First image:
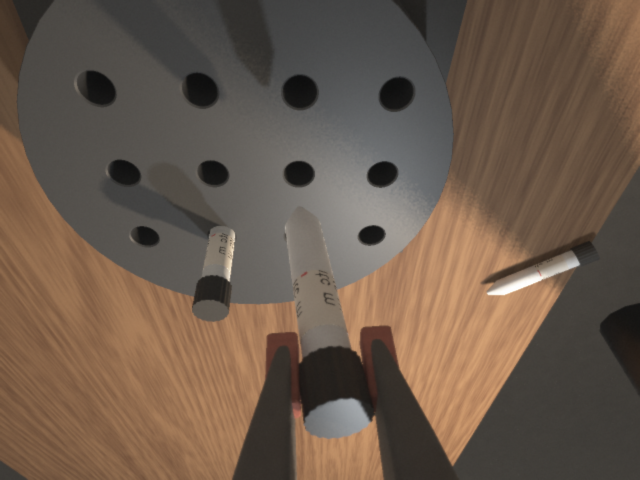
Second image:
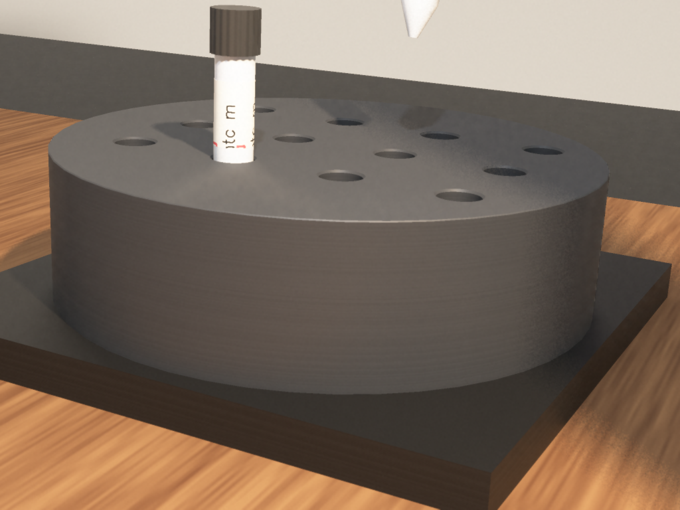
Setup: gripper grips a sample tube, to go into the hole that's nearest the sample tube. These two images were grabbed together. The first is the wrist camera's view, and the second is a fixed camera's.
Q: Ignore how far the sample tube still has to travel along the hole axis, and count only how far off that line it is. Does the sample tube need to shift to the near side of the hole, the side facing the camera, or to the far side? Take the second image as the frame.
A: near

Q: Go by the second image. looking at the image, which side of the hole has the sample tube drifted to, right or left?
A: right

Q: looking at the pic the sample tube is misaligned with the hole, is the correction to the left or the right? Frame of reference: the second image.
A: to the left

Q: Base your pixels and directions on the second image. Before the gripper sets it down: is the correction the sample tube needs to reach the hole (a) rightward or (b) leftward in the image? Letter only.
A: b

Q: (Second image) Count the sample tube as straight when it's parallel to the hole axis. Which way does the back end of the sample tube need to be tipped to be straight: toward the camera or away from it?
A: The back end needs to be tipped toward the camera.

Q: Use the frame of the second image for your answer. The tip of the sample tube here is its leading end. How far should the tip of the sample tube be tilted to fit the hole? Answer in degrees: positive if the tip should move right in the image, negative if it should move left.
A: +7°
